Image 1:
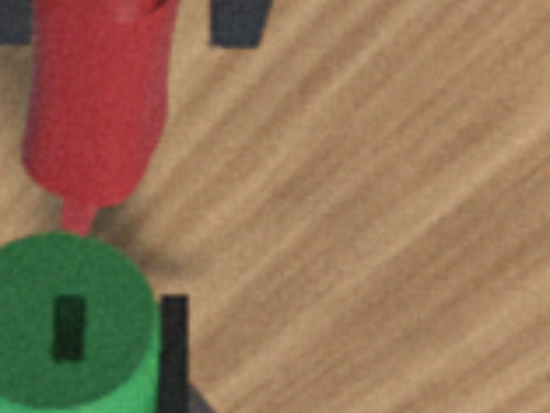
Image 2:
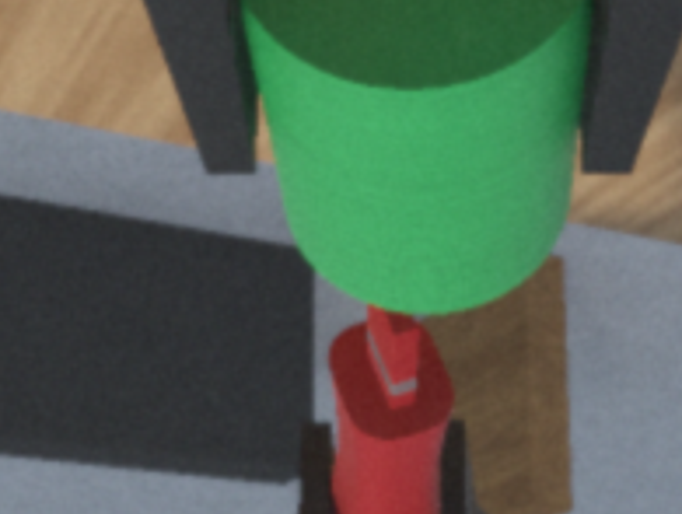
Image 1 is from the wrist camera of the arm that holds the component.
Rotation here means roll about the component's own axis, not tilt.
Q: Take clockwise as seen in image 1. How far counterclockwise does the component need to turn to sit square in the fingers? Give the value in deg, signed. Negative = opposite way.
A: 21

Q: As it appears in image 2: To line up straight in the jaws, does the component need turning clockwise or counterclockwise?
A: clockwise

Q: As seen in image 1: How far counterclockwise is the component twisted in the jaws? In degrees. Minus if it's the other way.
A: -21

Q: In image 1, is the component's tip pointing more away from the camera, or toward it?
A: away
